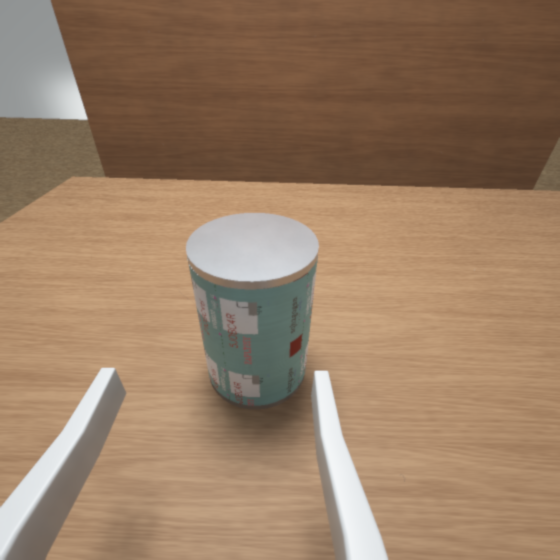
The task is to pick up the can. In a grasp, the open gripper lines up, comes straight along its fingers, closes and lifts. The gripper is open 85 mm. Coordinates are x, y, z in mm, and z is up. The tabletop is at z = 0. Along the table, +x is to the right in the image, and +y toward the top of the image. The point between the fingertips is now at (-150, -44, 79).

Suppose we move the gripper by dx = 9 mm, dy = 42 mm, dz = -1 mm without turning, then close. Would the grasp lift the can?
No.

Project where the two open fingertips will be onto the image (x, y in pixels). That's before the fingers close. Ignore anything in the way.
(169, 317) and (323, 319)

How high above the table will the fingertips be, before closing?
78 mm

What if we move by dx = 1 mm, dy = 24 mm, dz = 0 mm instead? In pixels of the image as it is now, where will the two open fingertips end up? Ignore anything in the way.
(142, 340) and (311, 343)

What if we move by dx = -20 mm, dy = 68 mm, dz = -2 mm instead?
(133, 287) and (271, 290)

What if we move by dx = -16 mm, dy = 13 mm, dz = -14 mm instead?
(106, 376) and (275, 378)

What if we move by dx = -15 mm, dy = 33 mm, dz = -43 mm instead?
(136, 376) and (277, 378)
